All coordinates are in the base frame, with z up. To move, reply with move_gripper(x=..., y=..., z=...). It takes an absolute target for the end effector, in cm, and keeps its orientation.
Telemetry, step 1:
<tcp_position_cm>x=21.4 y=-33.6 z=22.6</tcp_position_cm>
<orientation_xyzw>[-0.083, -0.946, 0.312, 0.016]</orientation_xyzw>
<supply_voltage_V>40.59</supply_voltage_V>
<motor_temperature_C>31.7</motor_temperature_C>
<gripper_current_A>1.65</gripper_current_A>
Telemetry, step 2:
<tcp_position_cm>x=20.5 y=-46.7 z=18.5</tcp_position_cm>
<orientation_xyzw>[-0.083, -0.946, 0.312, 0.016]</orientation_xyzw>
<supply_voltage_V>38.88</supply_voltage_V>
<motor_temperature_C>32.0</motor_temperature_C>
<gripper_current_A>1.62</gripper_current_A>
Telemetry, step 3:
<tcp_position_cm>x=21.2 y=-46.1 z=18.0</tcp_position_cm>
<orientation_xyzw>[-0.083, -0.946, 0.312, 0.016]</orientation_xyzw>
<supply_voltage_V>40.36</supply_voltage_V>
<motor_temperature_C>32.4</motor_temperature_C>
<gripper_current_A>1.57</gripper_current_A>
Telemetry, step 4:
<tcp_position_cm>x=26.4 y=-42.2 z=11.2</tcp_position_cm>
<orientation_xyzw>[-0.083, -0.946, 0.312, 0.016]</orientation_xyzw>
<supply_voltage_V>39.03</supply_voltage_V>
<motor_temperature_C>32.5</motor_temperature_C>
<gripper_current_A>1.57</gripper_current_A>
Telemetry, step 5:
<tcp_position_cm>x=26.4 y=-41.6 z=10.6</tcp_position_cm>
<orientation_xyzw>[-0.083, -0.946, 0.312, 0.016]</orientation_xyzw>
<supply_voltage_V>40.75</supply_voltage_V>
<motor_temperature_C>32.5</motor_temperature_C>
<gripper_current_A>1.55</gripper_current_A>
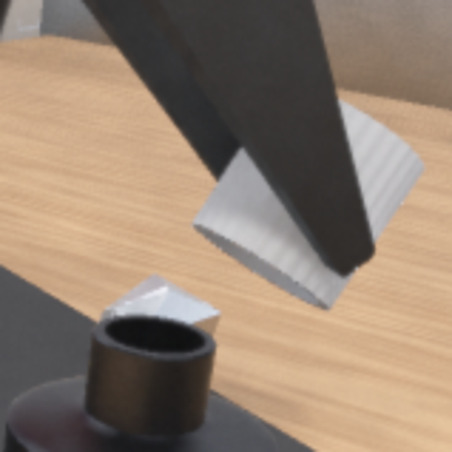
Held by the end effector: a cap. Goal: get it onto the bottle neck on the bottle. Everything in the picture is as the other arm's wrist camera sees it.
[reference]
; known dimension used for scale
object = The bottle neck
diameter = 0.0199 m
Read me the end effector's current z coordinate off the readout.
10.6 cm
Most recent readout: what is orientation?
[-0.083, -0.946, 0.312, 0.016]
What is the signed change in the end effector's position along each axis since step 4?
x=0.0 y=0.6 z=-0.6
